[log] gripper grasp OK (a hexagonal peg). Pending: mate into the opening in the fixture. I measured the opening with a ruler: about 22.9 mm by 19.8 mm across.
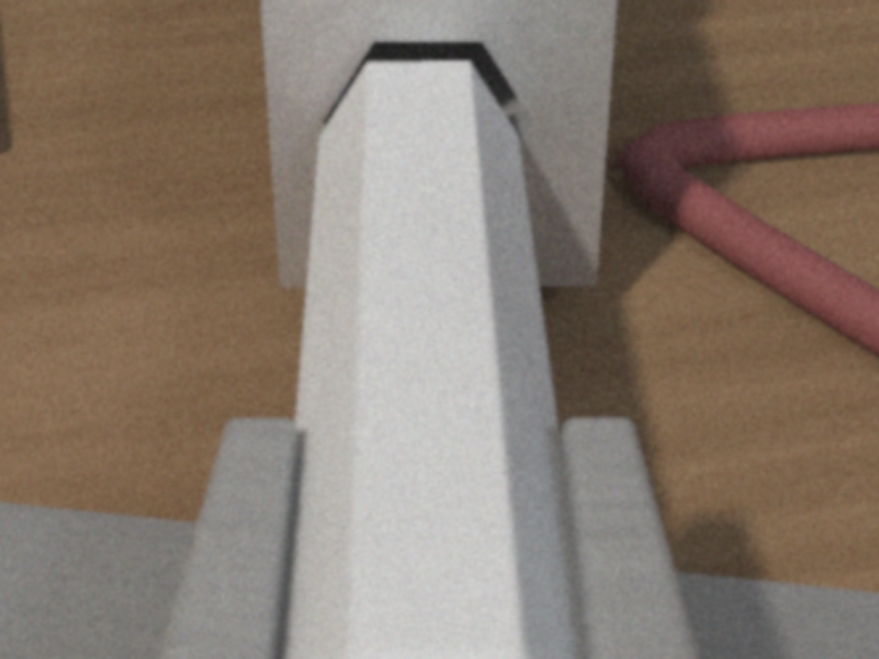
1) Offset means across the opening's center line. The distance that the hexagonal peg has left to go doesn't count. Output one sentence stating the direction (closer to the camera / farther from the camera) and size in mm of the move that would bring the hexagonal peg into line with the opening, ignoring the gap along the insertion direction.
Move it 0.7 mm closer to the camera.
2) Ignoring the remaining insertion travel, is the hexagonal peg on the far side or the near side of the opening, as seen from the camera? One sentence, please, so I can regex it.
It is on the far side.
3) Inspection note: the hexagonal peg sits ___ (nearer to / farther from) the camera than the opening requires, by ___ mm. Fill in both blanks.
Farther from, 0.7 mm
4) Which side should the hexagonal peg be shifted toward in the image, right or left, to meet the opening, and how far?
Right, 1.0 mm
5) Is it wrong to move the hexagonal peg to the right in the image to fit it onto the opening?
No
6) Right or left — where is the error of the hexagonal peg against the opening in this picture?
Left
